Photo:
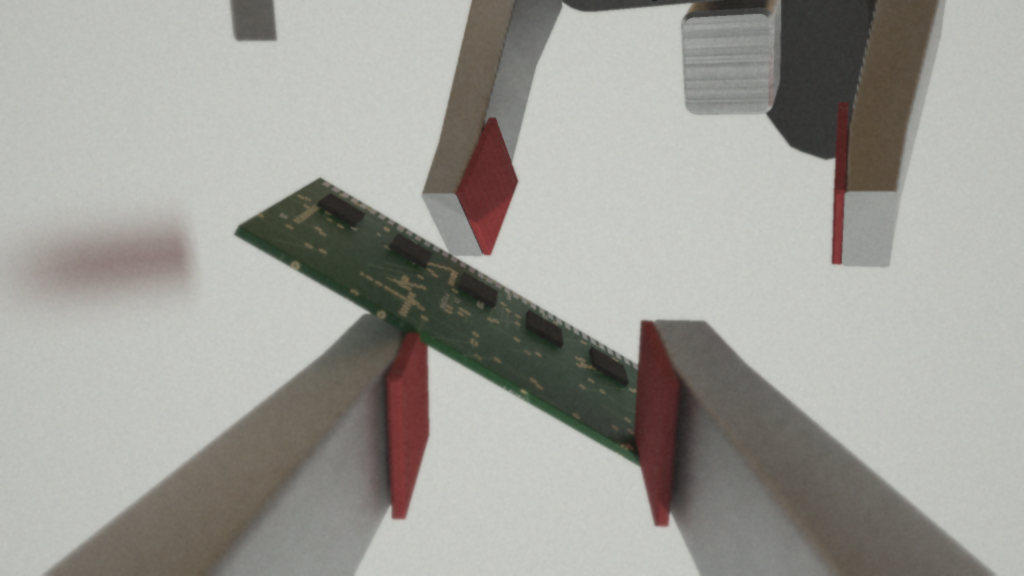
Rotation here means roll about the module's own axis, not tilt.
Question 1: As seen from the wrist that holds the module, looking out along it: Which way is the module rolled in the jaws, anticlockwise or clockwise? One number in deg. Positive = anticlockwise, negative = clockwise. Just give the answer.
-31

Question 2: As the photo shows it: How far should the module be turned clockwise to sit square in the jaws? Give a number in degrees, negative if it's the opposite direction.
-31

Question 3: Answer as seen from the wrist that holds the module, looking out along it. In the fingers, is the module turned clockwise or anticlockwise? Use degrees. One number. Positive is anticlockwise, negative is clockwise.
-31
